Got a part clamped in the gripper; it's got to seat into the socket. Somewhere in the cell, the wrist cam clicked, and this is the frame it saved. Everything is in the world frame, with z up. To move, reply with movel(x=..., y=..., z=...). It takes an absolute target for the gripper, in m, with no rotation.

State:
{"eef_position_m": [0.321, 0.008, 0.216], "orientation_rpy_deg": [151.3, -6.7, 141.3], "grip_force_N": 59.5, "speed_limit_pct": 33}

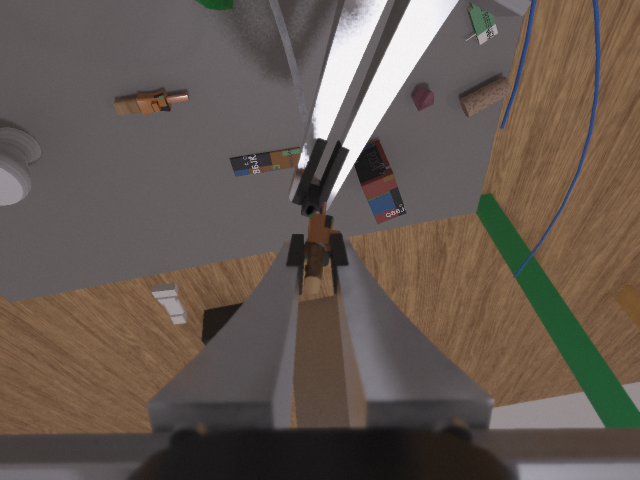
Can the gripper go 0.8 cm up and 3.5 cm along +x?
movel(x=0.356, y=0.008, z=0.224)
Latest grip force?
59.5 N
